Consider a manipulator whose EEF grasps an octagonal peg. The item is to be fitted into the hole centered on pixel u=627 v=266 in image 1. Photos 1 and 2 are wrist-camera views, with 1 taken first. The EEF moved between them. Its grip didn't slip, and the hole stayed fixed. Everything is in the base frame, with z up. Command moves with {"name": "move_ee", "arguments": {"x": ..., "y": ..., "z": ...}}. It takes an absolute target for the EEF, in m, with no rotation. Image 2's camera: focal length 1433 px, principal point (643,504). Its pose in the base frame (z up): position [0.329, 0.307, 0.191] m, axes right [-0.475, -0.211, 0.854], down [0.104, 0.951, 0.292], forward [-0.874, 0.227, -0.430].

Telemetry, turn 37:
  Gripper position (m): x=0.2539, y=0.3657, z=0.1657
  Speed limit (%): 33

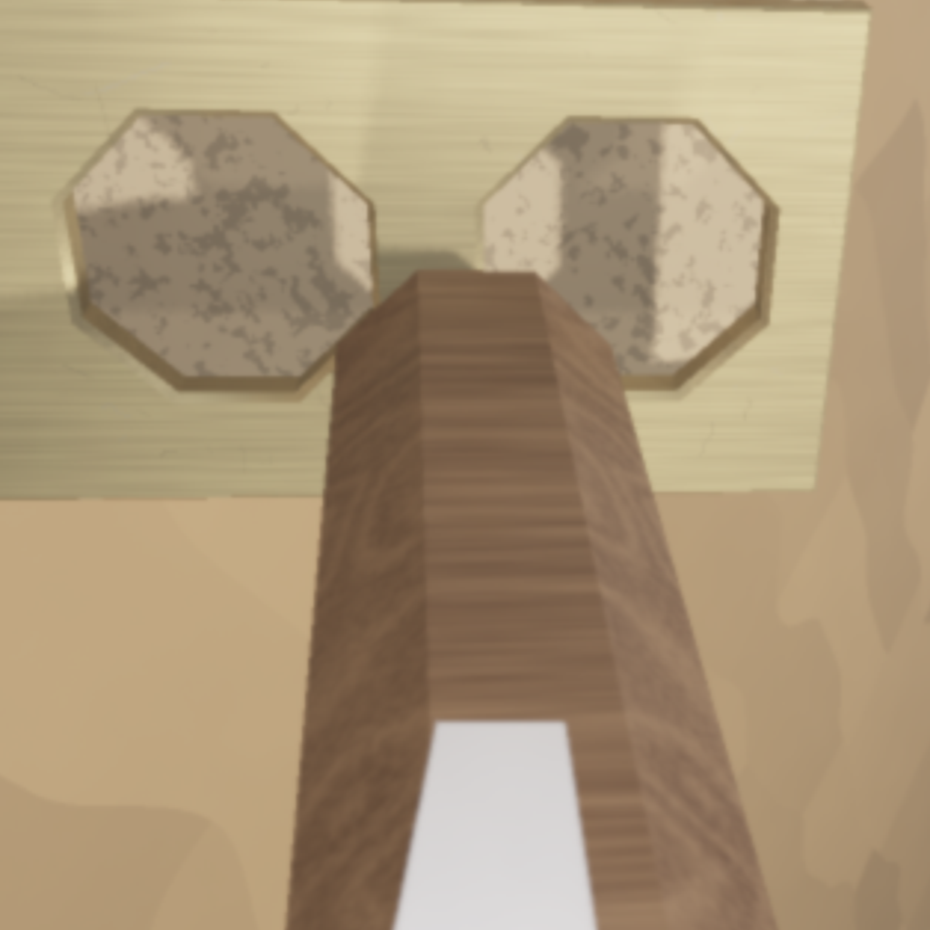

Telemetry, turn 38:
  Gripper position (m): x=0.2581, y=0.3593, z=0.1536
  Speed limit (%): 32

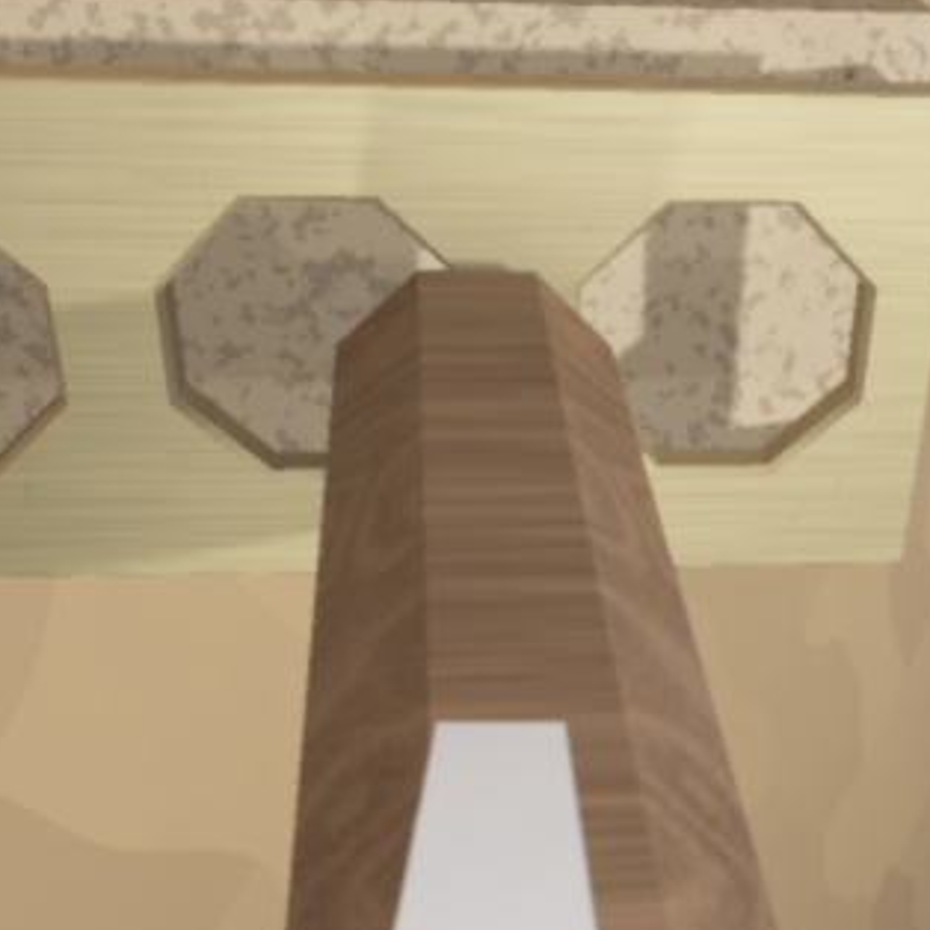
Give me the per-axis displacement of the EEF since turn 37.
x=0.0042, y=-0.0064, z=-0.0121
